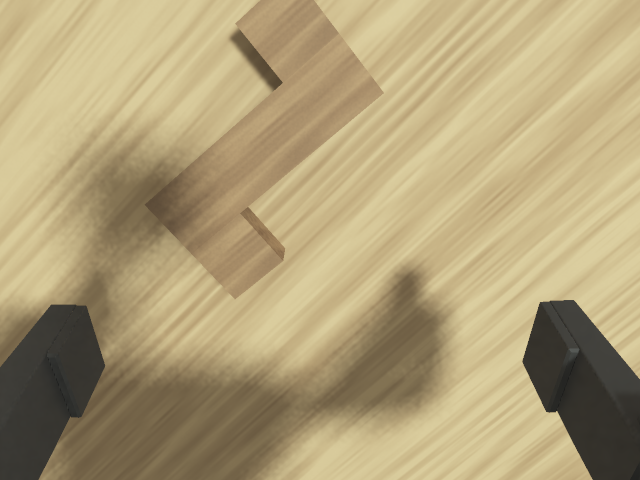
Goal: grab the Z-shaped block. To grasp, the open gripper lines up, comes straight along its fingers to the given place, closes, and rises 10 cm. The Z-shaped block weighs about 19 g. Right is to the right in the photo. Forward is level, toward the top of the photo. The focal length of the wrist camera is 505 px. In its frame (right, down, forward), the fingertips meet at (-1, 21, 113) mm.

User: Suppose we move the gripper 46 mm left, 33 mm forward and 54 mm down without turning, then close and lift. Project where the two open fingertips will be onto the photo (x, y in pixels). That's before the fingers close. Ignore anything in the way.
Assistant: (4, 155) and (322, 153)

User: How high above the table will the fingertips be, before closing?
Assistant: 9 mm

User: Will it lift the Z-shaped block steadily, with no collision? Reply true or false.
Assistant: false

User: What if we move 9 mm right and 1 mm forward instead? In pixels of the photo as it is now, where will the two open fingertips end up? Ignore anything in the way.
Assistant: (136, 333) and (568, 329)

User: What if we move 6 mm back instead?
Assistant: (100, 360) and (526, 356)

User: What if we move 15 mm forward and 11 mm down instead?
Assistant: (107, 256) and (519, 253)

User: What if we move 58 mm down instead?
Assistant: (168, 253) and (458, 251)
